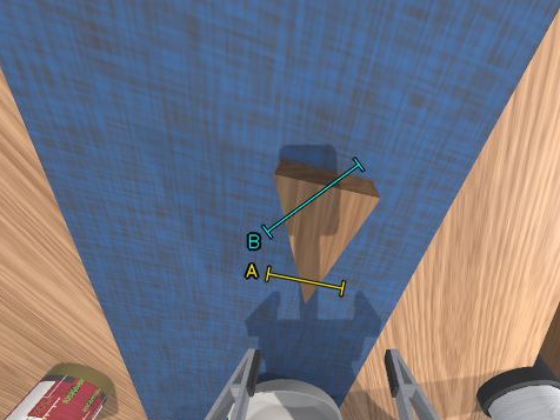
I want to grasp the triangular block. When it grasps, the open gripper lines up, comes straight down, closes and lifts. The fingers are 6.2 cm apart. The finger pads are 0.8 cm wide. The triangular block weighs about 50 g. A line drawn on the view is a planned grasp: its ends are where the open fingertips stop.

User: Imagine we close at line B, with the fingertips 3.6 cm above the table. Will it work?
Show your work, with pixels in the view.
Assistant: Open fingertips: [267, 231] and [358, 164]
Way in: clear.
Between the pads: nothing. They close 0.2 cm short of it.
Answer: No.
